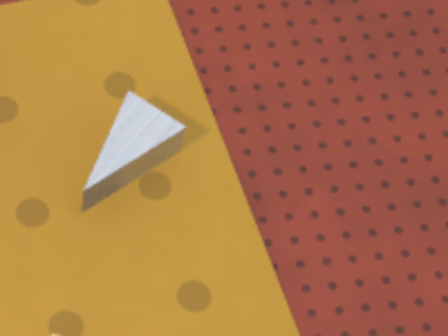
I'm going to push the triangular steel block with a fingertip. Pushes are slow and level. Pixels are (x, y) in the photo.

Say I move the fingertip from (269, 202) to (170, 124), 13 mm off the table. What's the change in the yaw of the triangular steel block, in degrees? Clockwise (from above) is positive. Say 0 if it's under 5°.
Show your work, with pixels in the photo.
In the photo, it goes mostly left.
The center of mass is at (131, 147). Projected to the push's height, it's at (132, 142).
The push's line passes above the center of mass.
Pushing left, above the center of mass, turns it counterclockwise.
Answer: -26
